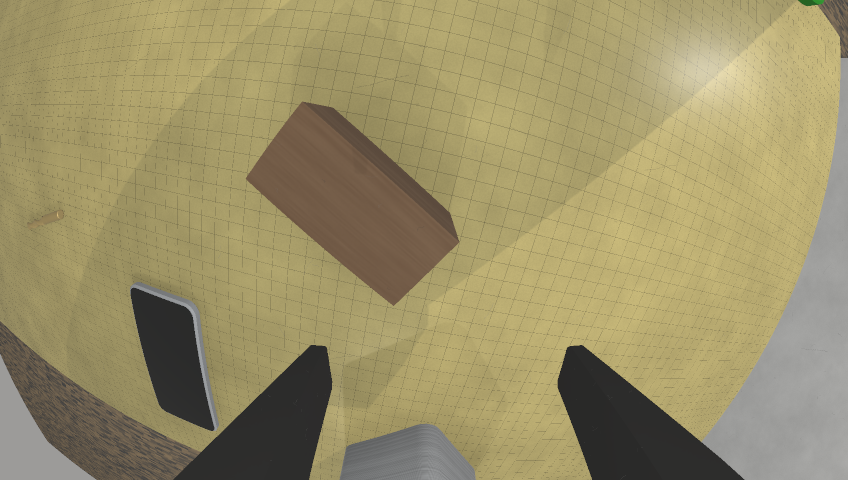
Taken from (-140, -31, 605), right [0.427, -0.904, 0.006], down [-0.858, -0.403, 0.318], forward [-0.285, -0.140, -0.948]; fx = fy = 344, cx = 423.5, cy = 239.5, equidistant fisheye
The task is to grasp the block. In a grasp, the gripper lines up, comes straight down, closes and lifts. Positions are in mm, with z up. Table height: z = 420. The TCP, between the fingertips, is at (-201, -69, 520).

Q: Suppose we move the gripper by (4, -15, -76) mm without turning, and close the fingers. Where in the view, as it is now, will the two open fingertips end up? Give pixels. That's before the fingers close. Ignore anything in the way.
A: (394, 275) and (537, 276)

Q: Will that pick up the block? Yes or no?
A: No

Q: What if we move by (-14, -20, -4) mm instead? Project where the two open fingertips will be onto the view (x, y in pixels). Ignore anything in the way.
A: (375, 403) and (576, 396)

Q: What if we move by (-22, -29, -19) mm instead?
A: (390, 397) and (566, 391)

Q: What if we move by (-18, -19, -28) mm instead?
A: (373, 368) and (549, 366)

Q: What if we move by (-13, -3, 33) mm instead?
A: (303, 471) and (575, 467)

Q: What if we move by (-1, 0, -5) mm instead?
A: (331, 358) and (555, 359)

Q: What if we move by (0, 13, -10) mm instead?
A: (299, 332) and (523, 337)

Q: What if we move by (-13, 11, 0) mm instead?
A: (289, 378) and (514, 385)
